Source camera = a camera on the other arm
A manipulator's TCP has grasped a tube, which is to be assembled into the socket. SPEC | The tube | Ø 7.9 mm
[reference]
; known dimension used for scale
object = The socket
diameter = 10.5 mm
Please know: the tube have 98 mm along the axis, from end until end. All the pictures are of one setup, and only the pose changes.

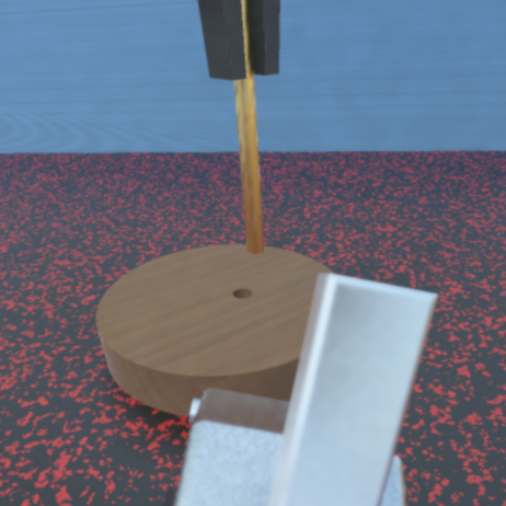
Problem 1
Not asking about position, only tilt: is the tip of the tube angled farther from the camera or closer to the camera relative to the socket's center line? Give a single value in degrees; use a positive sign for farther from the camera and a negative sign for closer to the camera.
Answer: -3
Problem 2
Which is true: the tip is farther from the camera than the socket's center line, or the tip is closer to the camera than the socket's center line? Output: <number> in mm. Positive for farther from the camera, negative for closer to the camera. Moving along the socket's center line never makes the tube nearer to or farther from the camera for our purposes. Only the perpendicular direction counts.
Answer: -12
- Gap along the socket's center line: 29 mm

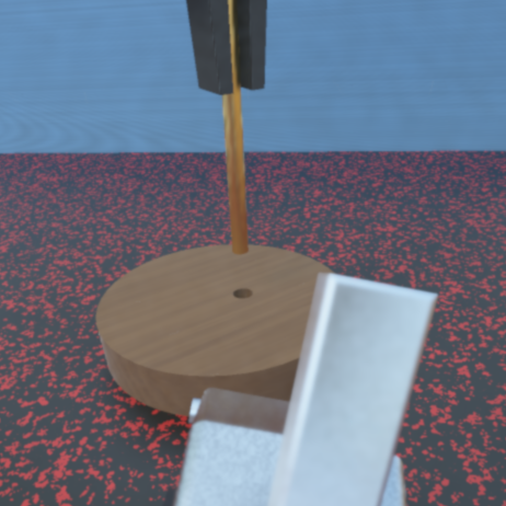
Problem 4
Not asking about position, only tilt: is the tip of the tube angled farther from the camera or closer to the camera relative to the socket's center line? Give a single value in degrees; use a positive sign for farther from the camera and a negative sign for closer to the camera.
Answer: 0
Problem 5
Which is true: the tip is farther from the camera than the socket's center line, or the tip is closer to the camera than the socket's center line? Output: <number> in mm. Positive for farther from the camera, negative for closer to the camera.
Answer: 0
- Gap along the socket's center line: 23 mm

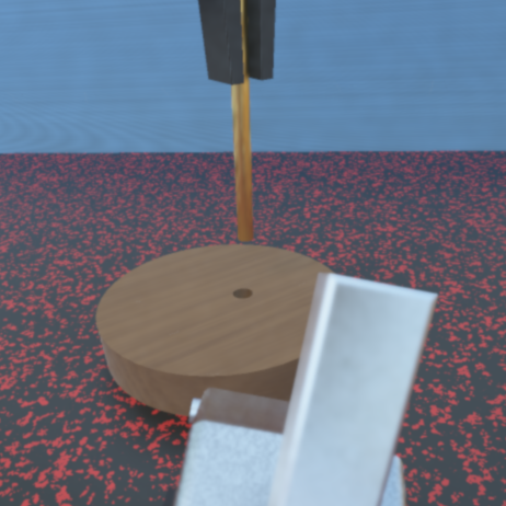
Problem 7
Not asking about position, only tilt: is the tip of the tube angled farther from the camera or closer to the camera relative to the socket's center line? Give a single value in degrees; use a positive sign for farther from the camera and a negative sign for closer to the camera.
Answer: 0
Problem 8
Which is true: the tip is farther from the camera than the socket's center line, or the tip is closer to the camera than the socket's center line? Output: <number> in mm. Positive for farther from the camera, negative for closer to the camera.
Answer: 11
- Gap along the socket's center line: 25 mm

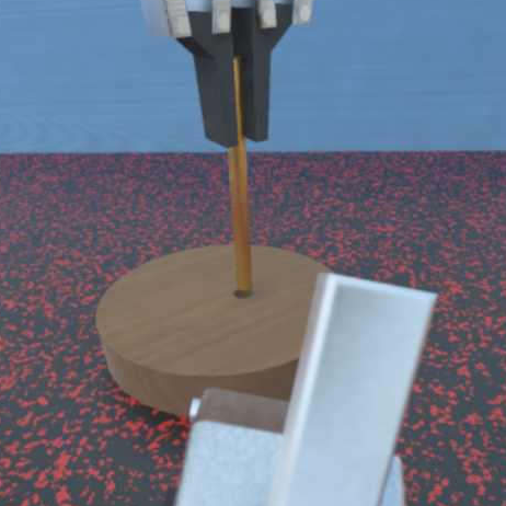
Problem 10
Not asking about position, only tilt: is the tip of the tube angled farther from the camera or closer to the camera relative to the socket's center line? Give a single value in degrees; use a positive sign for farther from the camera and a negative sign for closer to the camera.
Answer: 0
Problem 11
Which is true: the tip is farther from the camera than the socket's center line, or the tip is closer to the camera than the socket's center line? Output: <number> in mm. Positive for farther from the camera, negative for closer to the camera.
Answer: -2
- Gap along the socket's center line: 5 mm

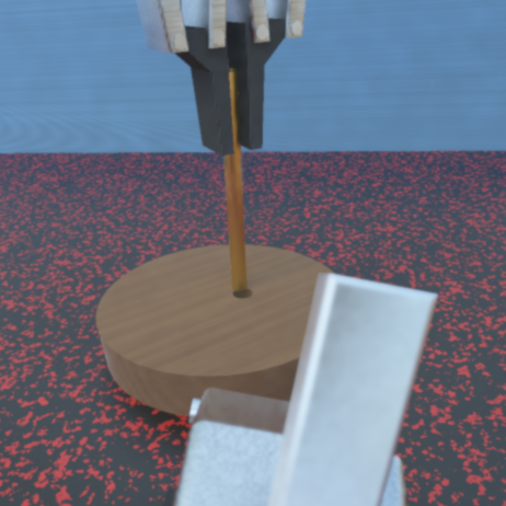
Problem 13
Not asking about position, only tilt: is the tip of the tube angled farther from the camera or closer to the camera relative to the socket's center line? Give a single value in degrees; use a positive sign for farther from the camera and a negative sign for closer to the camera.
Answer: 0
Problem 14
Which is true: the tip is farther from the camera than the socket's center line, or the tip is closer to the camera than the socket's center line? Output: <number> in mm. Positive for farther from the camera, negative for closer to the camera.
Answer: 6
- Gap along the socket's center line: 0 mm

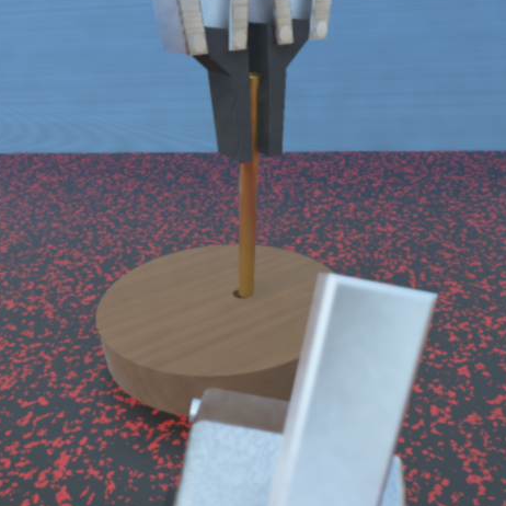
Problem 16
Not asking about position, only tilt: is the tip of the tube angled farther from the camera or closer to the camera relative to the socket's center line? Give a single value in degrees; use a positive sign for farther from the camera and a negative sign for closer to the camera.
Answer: 5
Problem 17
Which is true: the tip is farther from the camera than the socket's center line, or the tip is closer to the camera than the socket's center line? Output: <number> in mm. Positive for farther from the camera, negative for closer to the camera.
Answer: -1
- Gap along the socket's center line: 1 mm

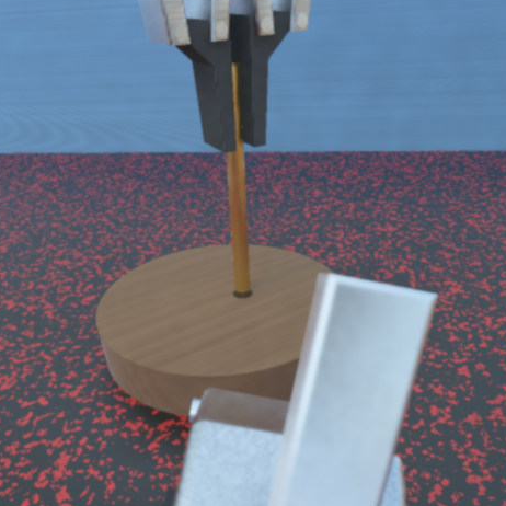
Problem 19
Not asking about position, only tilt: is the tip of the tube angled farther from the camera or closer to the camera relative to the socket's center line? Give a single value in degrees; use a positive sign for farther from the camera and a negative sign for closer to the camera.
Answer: 0
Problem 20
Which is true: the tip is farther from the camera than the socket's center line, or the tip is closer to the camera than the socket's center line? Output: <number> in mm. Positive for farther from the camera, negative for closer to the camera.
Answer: 0
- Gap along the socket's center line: 3 mm
